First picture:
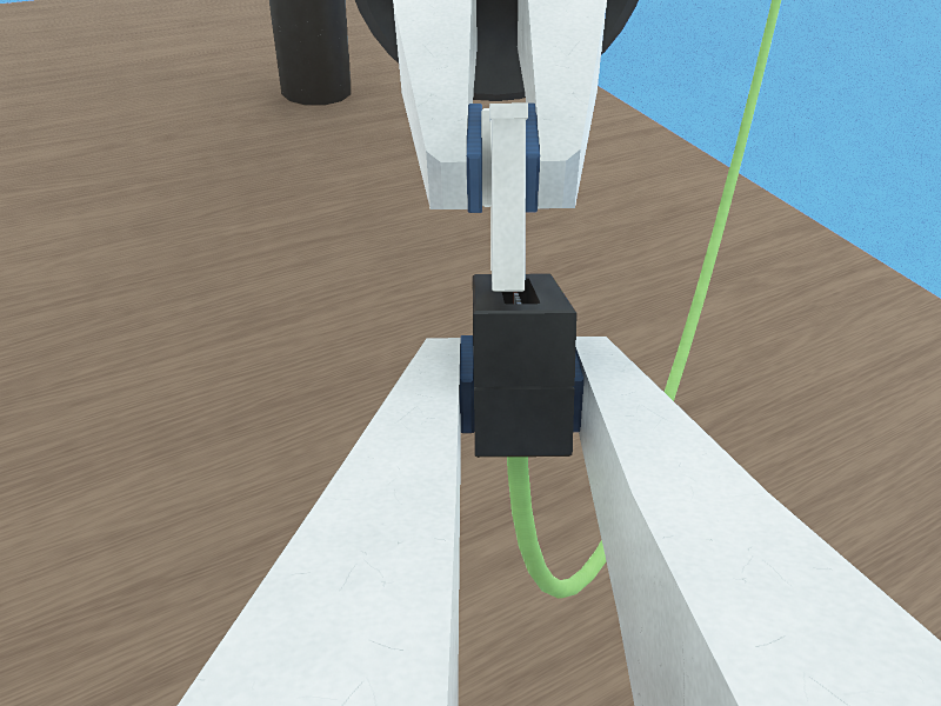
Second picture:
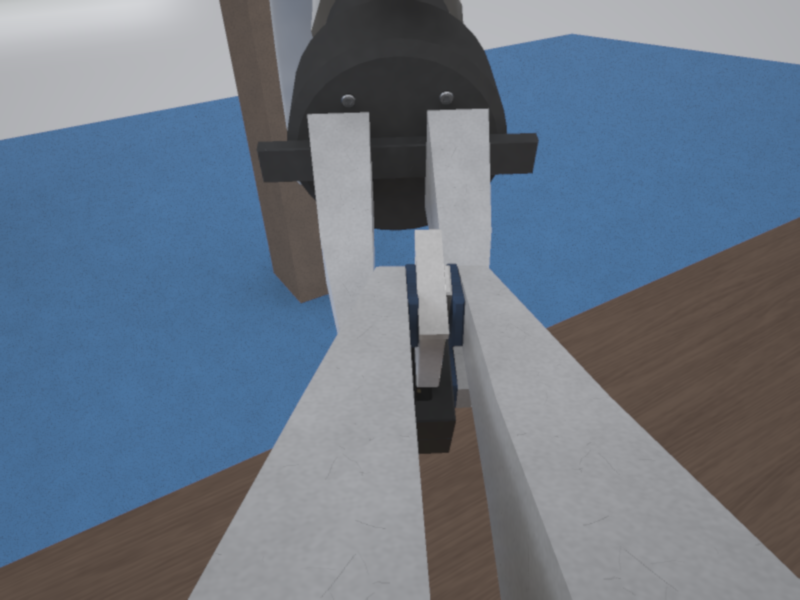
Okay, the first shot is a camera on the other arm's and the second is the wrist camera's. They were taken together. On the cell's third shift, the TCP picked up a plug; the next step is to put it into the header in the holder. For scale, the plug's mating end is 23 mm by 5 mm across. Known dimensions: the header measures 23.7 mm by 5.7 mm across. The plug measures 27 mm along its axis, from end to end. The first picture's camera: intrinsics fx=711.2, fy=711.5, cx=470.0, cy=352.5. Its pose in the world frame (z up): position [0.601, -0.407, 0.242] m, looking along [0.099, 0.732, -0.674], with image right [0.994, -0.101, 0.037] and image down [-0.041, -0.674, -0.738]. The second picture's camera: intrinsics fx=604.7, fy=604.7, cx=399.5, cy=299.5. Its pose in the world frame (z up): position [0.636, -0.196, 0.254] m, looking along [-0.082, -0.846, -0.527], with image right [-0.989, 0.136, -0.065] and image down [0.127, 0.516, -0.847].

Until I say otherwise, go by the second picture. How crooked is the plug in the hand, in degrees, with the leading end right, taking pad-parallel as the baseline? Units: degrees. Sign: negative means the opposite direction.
0
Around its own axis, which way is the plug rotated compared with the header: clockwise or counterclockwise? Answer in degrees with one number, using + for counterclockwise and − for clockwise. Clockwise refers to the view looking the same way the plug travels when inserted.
-1
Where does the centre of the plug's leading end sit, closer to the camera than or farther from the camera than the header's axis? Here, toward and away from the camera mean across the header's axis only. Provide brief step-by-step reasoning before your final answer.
The second picture: leading end at (425, 342), header at (417, 354)
The first picture: leading end at (506, 280), header at (517, 289)
Let g be the gap along the axis, d the offset away from the second picture's camera, and s the offset to the right in the second picture
s ≈ 1.8 mm
In the second picture it looks 3.0 mm out along the axis: 0.45 g + 0.89 d - 0.01 s = 3.0
In the first picture it looks 1.6 mm out along the axis: 0.98 g - 0.19 d + 0.01 s = 1.6
Solving: g = 2.1 mm, d = 2.3 mm
Final answer: farther
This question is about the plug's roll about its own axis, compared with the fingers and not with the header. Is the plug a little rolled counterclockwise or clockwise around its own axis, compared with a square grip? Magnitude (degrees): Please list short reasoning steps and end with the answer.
Across its leading end, its midline runs from (414, 342) to (435, 341)
Square in the fingers, that would run from (414, 342) to (435, 342)
So it's rolled about 0°
Final answer: 0 degrees
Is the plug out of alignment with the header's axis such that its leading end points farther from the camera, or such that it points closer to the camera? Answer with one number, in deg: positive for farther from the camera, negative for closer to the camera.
1
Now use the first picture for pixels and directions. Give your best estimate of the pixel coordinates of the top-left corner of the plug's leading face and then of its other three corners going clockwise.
(491, 270), (518, 269), (524, 292), (492, 292)
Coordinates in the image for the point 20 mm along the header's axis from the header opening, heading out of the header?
(518, 170)
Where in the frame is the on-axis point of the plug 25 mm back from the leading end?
(506, 125)
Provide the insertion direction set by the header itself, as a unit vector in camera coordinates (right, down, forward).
[0.01, 0.96, 0.27]
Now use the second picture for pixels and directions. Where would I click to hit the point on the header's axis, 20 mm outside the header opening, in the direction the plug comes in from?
(419, 311)
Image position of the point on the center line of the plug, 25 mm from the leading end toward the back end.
(430, 285)
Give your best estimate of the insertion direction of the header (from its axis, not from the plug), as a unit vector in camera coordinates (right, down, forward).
[0.00, 0.53, 0.85]
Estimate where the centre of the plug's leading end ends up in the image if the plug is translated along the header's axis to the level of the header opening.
(425, 346)
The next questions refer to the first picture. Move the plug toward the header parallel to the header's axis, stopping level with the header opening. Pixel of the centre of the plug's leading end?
(506, 292)
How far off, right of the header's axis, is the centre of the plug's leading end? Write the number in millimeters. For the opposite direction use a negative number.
-1.9
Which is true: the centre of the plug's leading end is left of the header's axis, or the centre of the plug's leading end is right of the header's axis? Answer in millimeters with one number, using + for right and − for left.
-1.9
